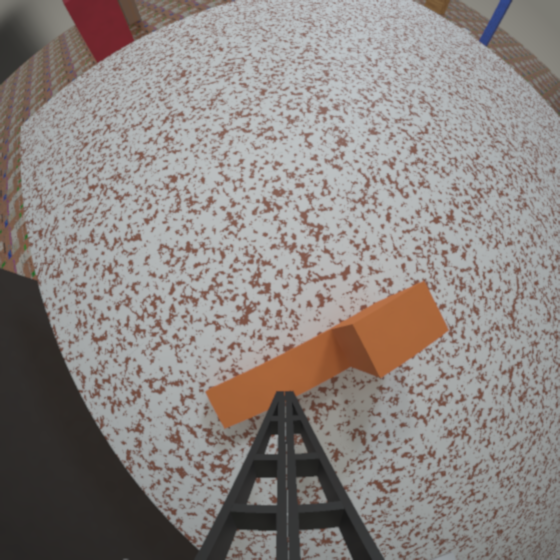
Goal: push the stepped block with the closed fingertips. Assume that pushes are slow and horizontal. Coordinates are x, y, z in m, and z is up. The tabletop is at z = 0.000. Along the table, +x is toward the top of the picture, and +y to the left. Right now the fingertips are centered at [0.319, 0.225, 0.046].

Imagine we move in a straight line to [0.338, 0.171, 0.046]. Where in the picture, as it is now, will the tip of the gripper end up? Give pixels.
[383, 357]

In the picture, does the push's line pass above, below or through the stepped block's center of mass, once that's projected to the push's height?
Below it

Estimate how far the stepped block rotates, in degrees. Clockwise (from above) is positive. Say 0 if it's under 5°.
-11
